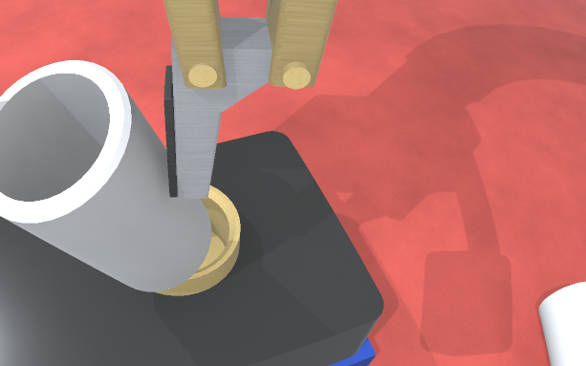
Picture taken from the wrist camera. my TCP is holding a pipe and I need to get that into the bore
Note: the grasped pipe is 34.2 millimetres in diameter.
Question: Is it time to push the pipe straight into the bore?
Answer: Not yet. Tilt the pipe's tail end 14° to the right and 16° away from the viewer, pivoting on its leading end. Move the pipe 7 mm to the right and 11 mm away from the viewer. Then slide it straight in.

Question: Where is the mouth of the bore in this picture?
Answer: (177, 226)

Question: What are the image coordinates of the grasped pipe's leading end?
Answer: (155, 235)

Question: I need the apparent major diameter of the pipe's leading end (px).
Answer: 113

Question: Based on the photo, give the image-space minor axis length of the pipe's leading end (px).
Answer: 102

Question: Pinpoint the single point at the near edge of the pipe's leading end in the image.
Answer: (167, 289)

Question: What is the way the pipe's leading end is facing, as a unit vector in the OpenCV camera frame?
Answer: [0.25, 0.26, 0.93]

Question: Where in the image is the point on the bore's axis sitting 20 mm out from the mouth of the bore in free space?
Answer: (173, 187)

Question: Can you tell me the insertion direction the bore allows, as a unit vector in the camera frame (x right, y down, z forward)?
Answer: [0.04, 0.56, 0.83]

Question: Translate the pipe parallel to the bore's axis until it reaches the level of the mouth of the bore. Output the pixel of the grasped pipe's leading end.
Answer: (159, 258)

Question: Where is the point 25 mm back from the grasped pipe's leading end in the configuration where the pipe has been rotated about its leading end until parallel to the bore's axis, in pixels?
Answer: (146, 181)

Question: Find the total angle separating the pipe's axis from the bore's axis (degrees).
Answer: 21
